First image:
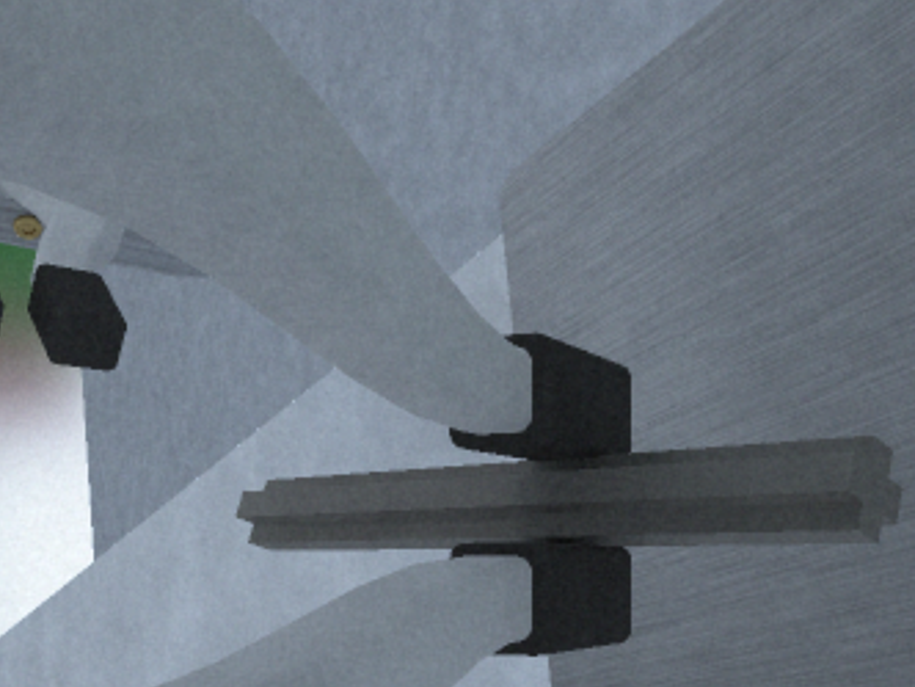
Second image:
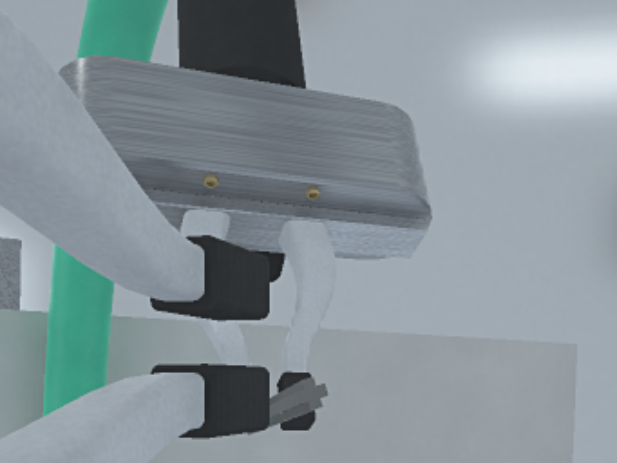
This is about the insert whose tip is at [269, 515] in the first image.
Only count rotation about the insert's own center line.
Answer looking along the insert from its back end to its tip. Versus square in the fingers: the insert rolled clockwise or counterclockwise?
clockwise
